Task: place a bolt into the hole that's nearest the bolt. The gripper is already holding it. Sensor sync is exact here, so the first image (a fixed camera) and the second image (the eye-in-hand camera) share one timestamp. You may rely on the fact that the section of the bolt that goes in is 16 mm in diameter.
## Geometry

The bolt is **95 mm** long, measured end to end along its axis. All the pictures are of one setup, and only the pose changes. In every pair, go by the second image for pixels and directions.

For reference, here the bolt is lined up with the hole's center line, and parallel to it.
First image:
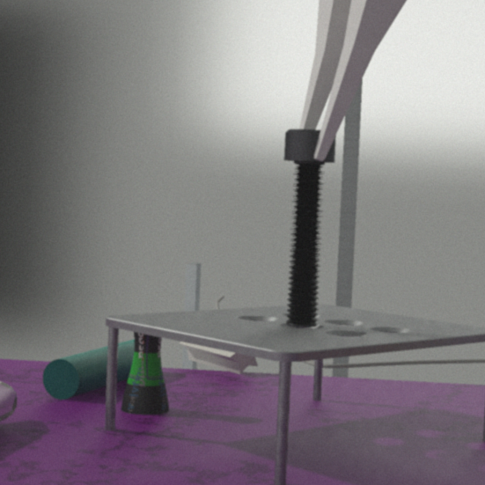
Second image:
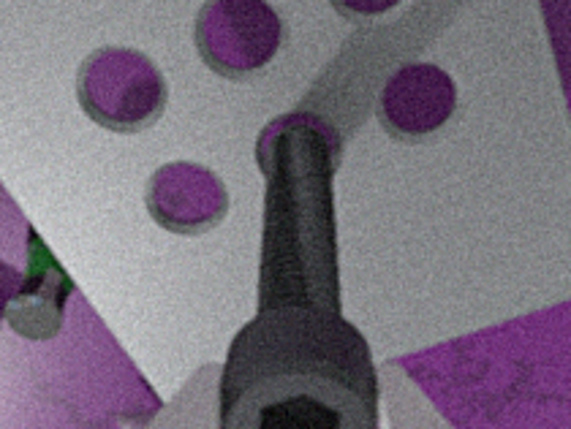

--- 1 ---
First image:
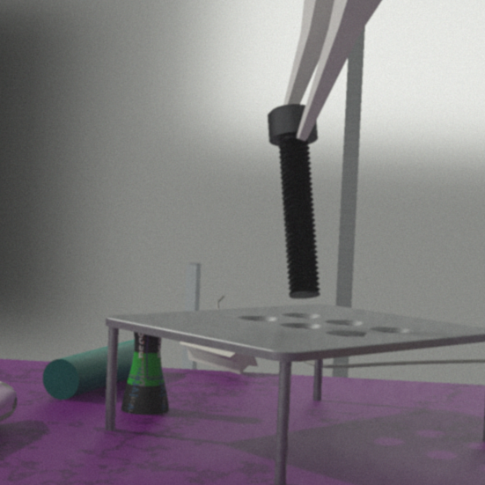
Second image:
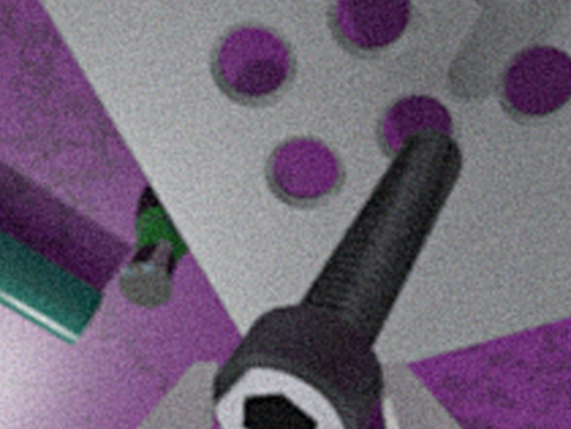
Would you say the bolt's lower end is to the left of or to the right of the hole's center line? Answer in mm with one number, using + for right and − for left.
2.6

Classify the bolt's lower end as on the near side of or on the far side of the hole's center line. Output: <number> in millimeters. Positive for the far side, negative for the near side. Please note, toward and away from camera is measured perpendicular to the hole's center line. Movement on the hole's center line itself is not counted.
0.5

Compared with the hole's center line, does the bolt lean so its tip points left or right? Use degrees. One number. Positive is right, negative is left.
17
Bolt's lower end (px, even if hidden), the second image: [431, 158]
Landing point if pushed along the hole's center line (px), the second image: [428, 132]
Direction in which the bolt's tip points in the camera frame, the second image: [0.36, -0.58, 0.73]

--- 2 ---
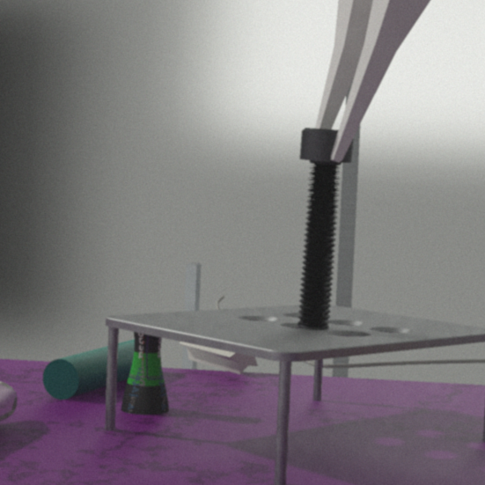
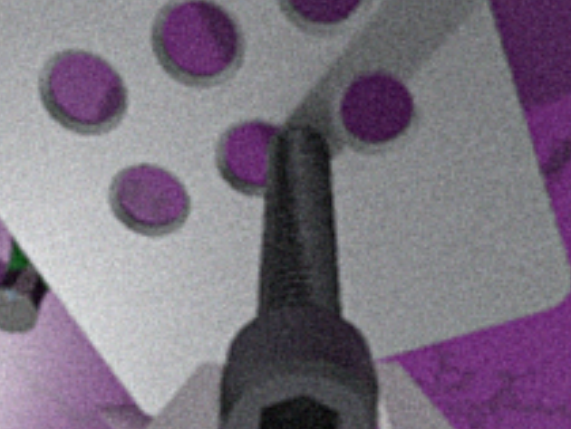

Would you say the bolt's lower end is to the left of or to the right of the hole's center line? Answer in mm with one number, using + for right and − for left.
9.5

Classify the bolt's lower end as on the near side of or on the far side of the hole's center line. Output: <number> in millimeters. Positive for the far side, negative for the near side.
-4.0

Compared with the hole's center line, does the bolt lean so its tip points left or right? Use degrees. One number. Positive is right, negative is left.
-4

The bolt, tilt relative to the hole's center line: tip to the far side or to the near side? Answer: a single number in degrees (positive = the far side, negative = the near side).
1
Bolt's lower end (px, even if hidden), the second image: [299, 153]
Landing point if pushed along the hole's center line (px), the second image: [299, 152]
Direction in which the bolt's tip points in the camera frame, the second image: [0.00, -0.61, 0.79]
